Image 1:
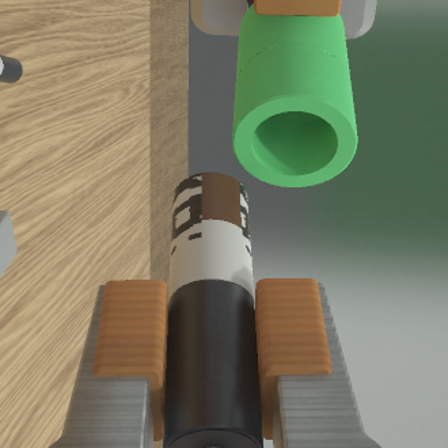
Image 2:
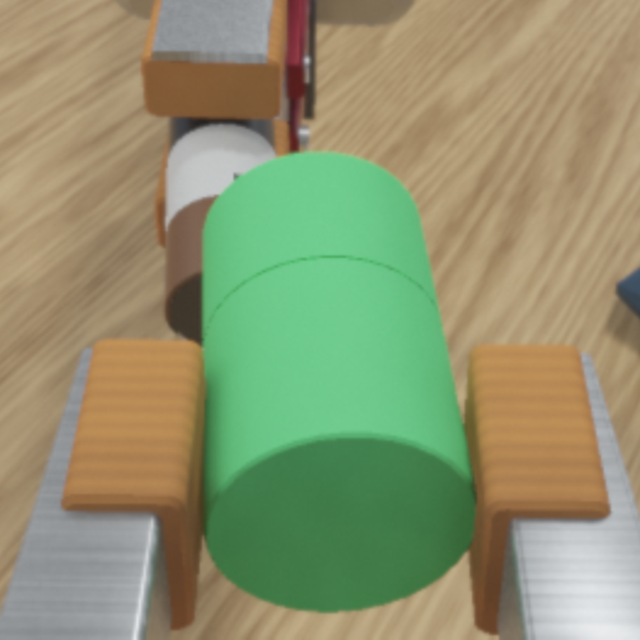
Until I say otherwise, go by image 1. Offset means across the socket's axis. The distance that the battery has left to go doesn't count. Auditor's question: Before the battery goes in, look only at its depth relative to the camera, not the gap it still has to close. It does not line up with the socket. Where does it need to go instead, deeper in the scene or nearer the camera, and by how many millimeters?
Nearer the camera, 9.7 mm
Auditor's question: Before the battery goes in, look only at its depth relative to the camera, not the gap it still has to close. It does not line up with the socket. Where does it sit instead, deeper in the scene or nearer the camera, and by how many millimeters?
Deeper in the scene, 9.7 mm
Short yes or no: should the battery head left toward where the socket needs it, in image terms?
No
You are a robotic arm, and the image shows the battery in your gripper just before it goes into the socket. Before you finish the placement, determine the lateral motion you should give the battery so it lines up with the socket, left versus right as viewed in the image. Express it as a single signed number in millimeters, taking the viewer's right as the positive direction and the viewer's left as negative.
+15.5 mm
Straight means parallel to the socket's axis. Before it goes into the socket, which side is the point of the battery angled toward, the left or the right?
It's angled toward the left.
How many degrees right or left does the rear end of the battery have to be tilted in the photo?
4° left.
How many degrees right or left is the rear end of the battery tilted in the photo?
4° right.
